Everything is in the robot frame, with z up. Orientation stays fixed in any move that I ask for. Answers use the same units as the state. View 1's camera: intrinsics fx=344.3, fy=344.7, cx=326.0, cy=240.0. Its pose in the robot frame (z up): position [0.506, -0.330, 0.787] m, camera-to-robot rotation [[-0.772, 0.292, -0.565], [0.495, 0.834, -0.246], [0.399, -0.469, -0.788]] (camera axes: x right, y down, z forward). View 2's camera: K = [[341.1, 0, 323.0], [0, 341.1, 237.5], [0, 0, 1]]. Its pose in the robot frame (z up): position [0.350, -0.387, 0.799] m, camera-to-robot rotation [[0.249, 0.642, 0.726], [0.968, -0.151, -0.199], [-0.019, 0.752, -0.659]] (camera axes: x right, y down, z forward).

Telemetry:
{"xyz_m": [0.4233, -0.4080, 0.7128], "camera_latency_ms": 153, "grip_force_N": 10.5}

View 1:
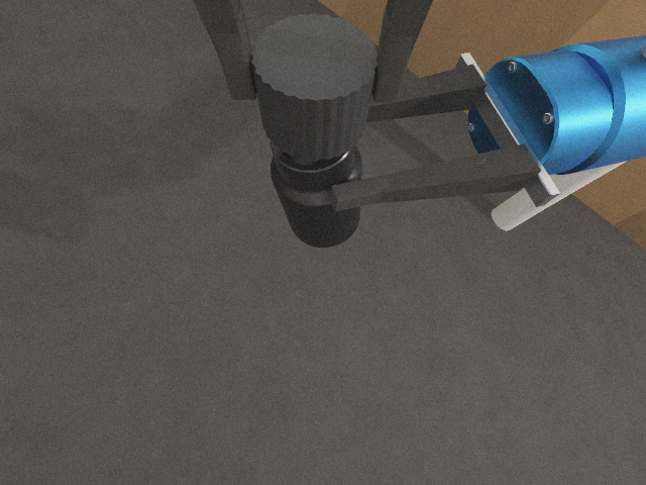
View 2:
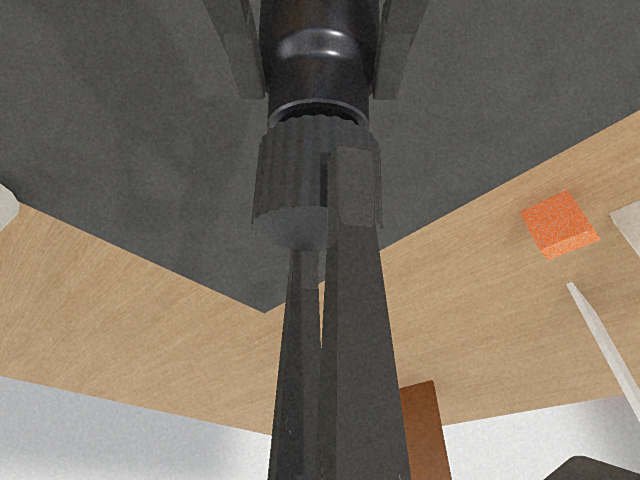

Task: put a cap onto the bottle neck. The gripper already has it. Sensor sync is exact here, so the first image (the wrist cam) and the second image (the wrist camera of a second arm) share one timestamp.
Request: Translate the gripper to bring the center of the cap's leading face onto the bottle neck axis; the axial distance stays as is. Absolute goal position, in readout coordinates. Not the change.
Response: [0.4249, -0.4091, 0.7118]

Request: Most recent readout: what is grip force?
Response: 10.5 N
